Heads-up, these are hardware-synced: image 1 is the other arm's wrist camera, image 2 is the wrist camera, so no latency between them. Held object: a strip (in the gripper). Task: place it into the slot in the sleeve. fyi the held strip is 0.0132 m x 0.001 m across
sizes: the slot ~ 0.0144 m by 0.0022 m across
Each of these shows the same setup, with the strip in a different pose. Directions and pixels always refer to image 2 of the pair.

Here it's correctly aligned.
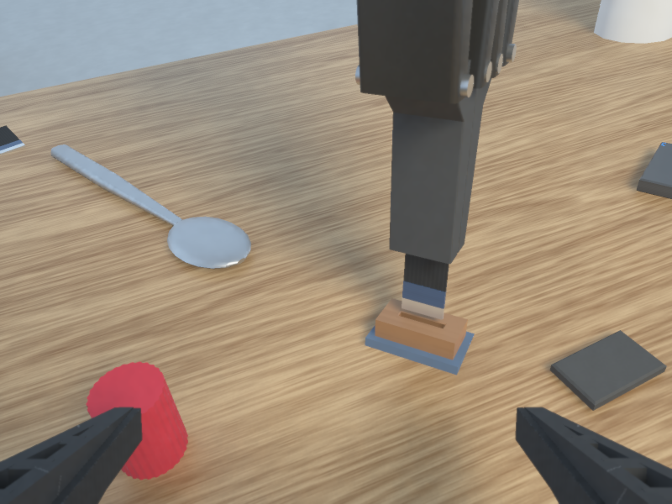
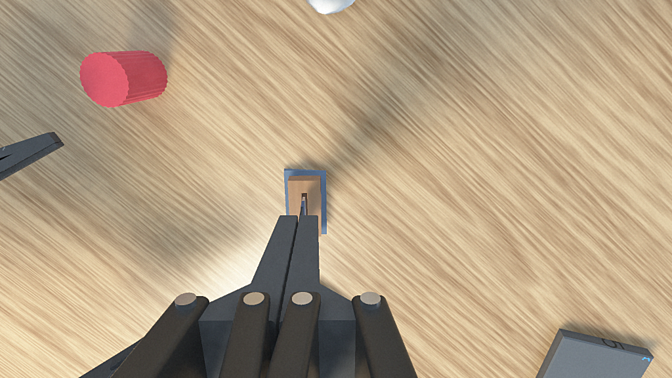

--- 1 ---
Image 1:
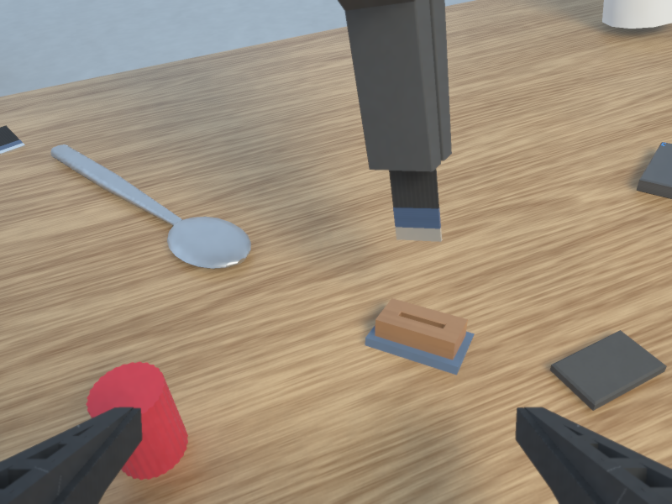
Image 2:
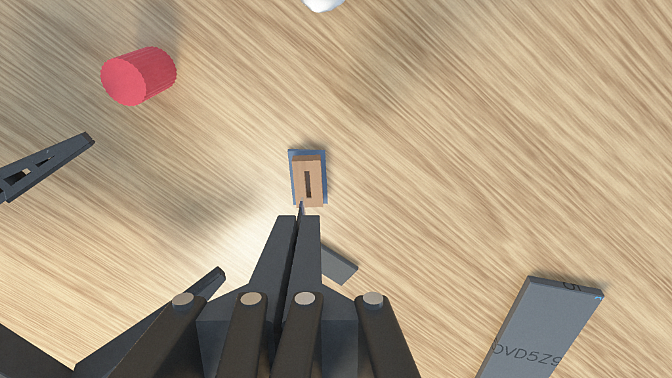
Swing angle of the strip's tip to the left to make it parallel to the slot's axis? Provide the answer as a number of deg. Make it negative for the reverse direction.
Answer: 2
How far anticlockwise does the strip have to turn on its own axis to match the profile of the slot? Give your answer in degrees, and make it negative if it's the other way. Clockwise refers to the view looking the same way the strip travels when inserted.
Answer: -4
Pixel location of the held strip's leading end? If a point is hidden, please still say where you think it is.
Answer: (304, 211)
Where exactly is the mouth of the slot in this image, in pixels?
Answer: (307, 184)
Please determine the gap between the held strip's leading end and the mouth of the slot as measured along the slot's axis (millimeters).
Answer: 27.4 mm

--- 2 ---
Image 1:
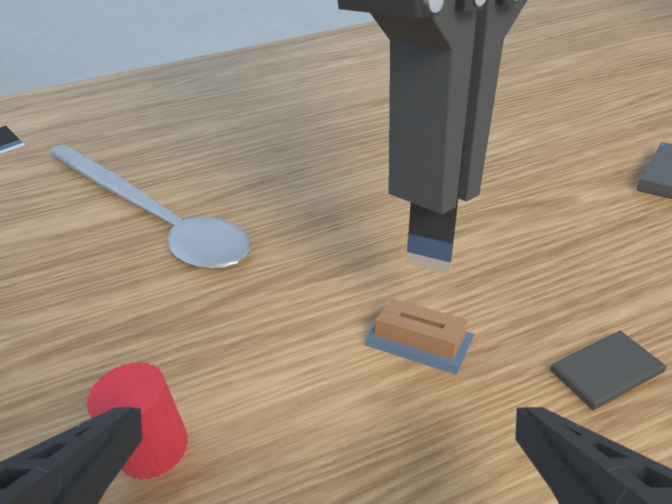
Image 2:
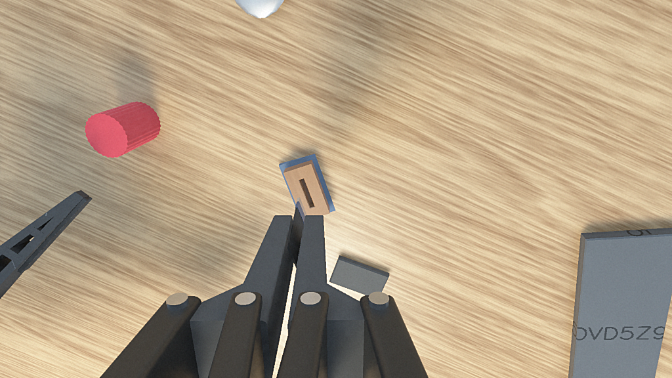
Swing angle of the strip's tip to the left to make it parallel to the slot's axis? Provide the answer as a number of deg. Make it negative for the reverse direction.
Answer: 0
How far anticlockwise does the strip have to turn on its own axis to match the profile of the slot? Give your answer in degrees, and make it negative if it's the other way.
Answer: 0
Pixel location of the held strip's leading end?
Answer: (304, 211)
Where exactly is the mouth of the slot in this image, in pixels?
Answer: (307, 193)
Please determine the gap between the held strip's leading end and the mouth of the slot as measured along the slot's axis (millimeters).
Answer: 18.7 mm
